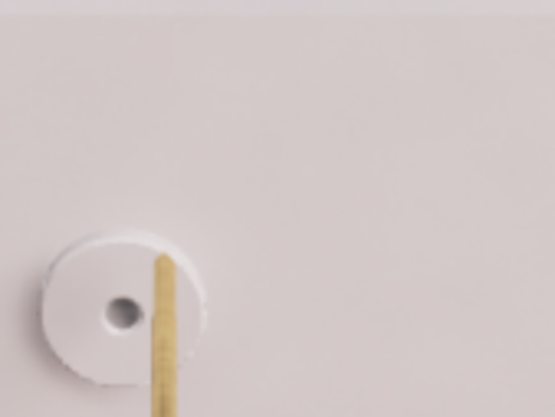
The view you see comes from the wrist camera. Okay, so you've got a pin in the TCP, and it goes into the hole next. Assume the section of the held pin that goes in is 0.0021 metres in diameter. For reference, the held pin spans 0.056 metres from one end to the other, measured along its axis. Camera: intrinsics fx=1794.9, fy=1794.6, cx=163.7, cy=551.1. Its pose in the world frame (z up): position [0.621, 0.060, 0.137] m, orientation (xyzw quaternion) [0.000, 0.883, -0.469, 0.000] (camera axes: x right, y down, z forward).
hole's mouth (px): [122, 315]
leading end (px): [164, 252]
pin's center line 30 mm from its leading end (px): [164, 414]
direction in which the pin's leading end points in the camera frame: [0.00, -0.56, 0.83]
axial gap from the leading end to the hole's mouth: 7 mm
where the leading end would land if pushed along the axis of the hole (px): [164, 219]

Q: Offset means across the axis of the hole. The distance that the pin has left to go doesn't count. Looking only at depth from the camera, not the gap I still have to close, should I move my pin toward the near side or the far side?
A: Toward the far side.

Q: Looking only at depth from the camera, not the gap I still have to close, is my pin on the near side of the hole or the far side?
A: It's on the near side.

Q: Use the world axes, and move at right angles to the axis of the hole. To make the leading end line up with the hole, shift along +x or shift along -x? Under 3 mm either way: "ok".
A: +x

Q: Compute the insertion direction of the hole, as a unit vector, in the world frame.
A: [0.00, -1.00, 0.00]

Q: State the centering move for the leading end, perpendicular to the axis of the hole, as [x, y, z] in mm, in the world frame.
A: [4.1, 0.0, -10.2]

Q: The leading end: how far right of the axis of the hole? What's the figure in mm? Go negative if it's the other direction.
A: 4

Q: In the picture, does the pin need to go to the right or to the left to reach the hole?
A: It needs to go to the left.
